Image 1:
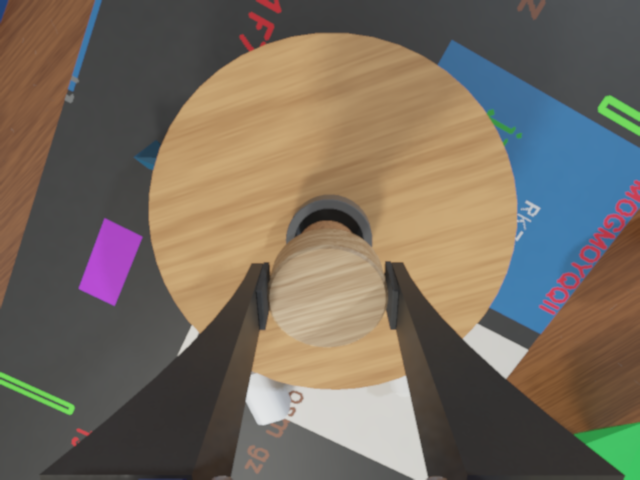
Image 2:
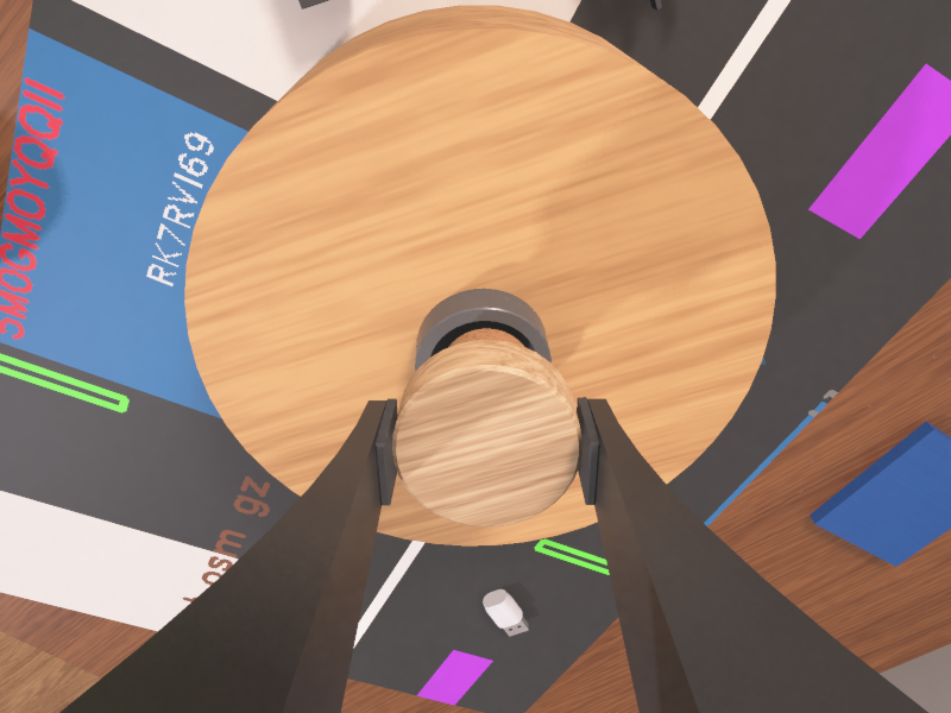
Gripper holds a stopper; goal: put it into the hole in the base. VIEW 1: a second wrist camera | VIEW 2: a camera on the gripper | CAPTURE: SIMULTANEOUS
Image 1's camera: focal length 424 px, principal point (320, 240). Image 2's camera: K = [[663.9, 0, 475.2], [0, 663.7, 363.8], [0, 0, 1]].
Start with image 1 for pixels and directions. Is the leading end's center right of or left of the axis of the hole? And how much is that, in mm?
0.6 mm left
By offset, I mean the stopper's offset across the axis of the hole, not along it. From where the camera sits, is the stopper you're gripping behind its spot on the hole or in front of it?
Behind
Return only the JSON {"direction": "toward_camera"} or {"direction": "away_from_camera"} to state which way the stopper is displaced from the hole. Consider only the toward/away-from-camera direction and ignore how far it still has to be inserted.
{"direction": "away_from_camera"}
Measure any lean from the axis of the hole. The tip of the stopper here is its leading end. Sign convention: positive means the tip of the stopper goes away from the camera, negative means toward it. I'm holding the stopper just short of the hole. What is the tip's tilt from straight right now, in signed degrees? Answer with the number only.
-8
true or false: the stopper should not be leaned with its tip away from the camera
false
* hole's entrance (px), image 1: (328, 242)
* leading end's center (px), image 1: (327, 247)
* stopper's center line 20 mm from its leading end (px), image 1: (327, 269)
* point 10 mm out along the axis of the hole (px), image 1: (328, 249)
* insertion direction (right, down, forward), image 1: [0.06, -0.29, 0.95]
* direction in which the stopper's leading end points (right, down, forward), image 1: [0.01, -0.42, 0.91]
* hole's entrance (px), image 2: (483, 368)
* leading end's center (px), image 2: (486, 370)
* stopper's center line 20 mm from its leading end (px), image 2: (486, 404)
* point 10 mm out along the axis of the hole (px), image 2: (485, 388)
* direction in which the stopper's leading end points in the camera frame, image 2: [0.01, -0.42, 0.91]
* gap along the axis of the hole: 3.5 mm
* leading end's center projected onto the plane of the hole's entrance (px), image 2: (486, 364)
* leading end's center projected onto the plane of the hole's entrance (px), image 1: (327, 245)
